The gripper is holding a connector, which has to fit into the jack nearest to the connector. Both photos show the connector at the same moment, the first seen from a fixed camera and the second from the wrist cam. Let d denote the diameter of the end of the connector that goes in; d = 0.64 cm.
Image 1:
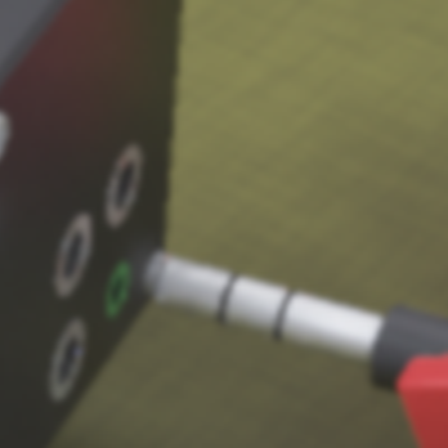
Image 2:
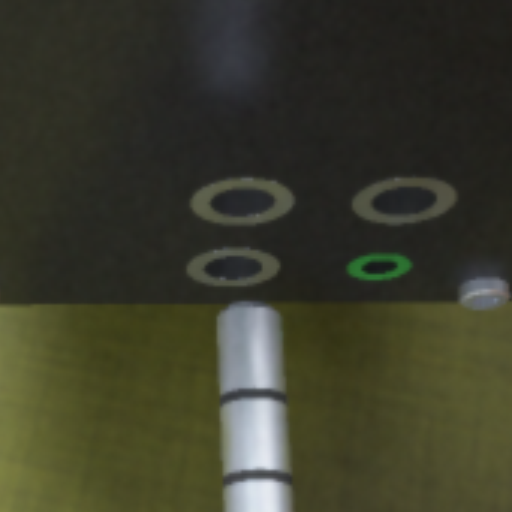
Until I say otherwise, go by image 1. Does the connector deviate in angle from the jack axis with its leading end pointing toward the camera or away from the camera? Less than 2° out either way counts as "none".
none
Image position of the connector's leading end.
[160, 279]
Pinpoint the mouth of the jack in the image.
[73, 255]
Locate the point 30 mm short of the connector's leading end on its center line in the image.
[385, 345]
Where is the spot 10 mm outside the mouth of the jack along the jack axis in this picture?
[146, 276]
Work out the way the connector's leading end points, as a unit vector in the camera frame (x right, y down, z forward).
[-0.92, -0.29, 0.28]
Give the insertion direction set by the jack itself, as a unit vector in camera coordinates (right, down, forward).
[-0.92, -0.29, 0.27]
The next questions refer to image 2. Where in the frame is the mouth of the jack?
[242, 202]
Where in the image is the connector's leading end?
[248, 309]
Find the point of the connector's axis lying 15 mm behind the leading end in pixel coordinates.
[256, 462]
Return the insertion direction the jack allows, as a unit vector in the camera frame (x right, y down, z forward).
[0.00, -0.85, 0.53]
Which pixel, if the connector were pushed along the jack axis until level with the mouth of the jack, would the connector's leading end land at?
[242, 201]
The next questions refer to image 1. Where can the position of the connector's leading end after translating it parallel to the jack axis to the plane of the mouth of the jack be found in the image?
[73, 254]
